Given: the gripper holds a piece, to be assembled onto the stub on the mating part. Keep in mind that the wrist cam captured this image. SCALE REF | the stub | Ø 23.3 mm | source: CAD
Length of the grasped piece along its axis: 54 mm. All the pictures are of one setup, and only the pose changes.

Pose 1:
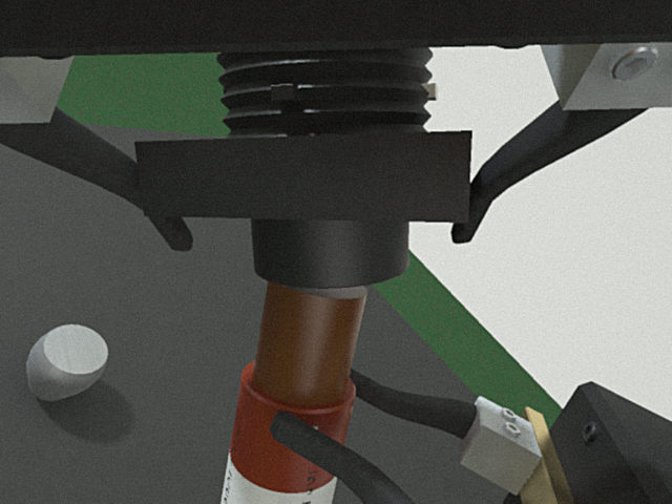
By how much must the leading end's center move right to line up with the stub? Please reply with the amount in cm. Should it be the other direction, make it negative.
-0.22
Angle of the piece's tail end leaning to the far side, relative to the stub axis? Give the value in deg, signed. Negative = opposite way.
-3
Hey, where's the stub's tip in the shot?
[318, 281]
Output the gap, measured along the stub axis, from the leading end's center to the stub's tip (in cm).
0.57

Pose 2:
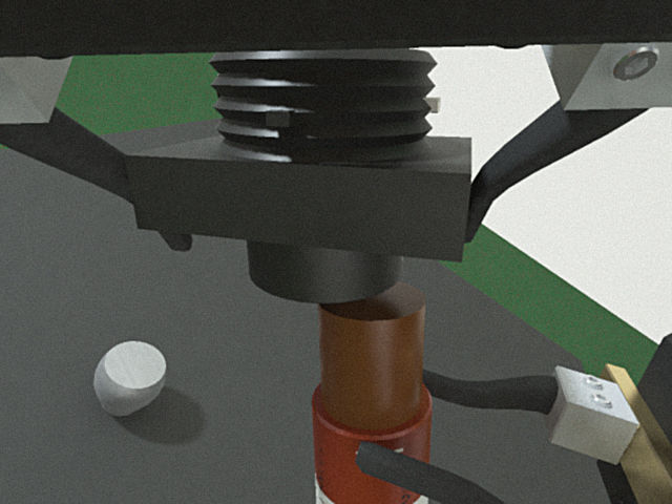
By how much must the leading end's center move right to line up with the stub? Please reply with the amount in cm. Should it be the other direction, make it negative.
0.97
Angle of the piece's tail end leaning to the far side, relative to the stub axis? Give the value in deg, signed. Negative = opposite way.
-4
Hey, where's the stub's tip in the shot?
[371, 297]
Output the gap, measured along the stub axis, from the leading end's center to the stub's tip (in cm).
0.54

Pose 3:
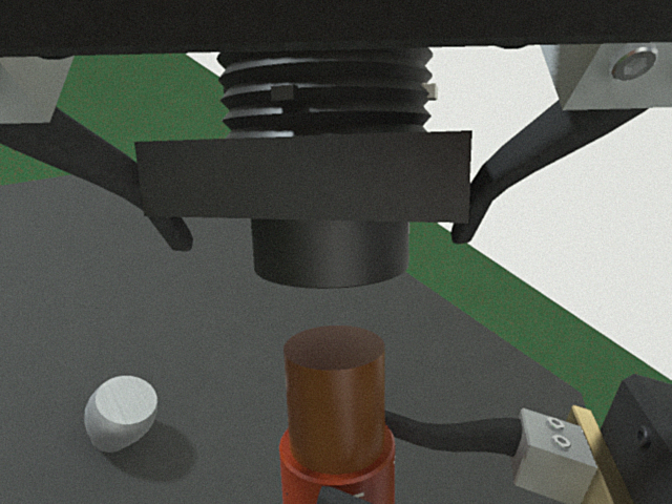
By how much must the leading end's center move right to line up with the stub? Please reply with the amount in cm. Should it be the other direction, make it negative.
0.00
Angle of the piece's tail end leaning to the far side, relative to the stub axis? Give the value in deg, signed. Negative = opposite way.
0
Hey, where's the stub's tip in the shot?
[334, 345]
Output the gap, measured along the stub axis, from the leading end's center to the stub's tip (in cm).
1.92

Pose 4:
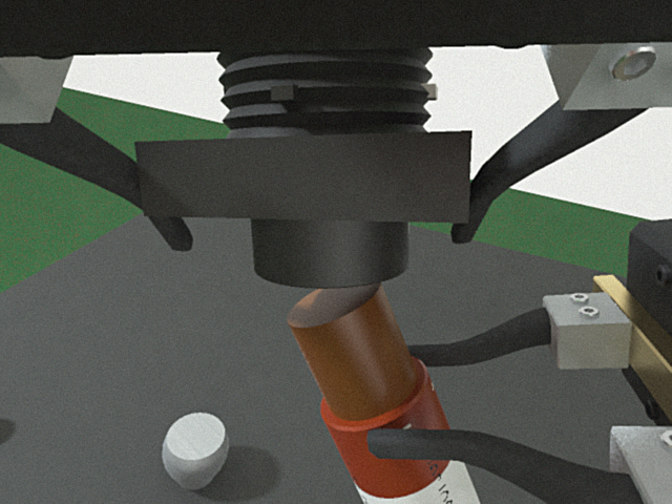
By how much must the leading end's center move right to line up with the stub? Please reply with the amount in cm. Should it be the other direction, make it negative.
-0.28
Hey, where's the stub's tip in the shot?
[333, 299]
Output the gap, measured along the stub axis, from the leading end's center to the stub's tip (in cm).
0.83

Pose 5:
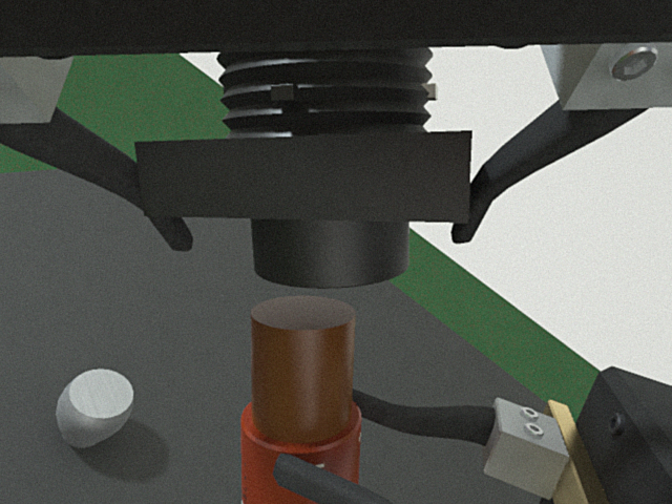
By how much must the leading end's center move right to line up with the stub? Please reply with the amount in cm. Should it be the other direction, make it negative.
-0.60
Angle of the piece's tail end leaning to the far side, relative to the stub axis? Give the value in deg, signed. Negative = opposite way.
-2
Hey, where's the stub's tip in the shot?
[303, 310]
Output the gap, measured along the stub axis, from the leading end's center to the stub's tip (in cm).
1.06

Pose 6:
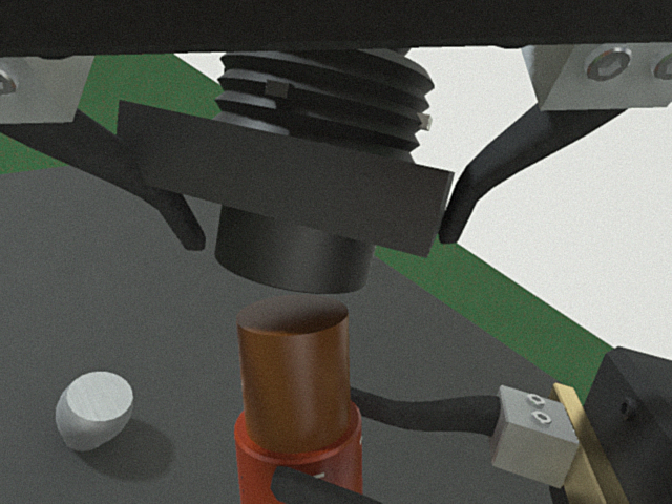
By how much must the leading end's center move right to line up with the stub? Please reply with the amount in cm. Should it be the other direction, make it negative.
-0.05
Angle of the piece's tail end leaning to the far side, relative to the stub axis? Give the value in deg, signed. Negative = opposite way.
-2
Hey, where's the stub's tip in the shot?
[292, 312]
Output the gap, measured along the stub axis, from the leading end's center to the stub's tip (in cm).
0.84

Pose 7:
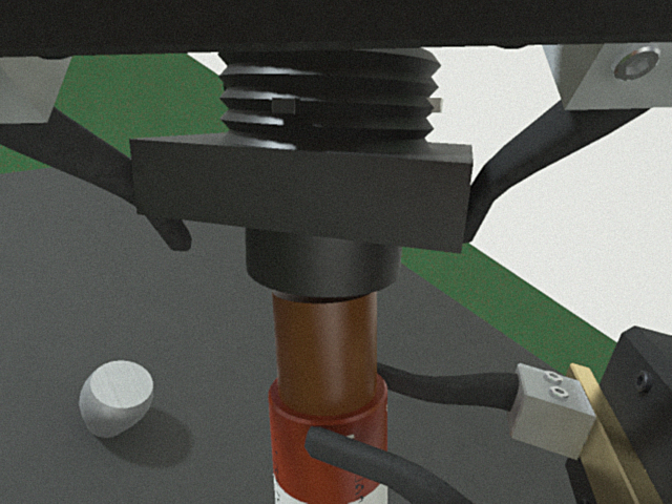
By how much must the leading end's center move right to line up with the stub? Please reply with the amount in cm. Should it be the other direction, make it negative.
0.00
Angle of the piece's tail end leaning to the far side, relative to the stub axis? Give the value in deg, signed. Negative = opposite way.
-5
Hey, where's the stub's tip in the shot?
[324, 285]
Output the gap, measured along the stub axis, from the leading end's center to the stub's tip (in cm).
0.42

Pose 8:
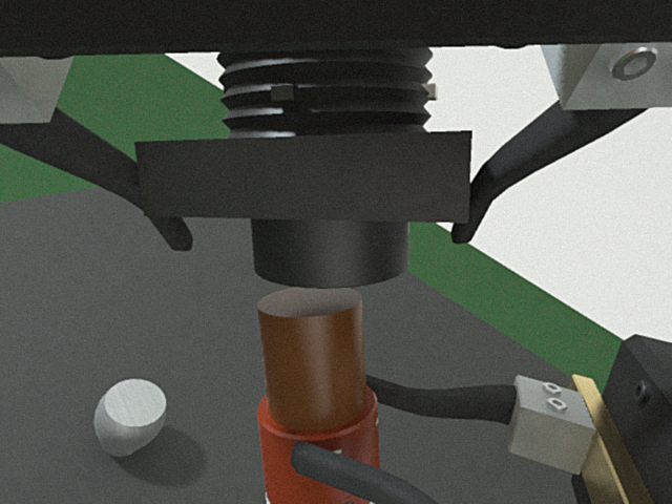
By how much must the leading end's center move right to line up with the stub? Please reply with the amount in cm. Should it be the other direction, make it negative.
-0.54
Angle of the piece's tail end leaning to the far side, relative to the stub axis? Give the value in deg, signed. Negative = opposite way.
-2
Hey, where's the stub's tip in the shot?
[309, 299]
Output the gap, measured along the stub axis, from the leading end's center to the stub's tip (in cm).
0.76
